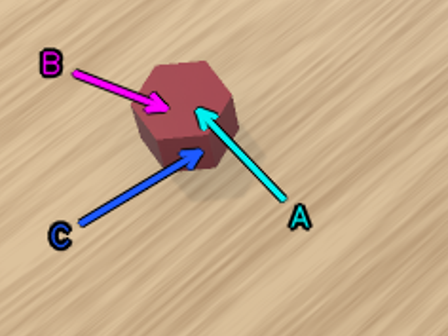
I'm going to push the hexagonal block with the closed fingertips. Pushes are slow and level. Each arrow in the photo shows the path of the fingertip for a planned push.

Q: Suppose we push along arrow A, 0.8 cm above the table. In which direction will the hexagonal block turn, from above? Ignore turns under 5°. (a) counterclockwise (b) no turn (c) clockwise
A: a
